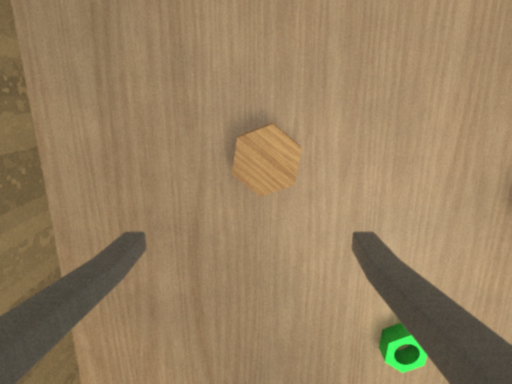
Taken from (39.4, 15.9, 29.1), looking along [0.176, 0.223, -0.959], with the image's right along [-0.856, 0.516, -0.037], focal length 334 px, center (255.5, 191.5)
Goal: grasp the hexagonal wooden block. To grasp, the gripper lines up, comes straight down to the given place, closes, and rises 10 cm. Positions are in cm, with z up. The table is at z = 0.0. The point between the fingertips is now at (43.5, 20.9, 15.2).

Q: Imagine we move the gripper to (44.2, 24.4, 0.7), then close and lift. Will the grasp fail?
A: Yes.
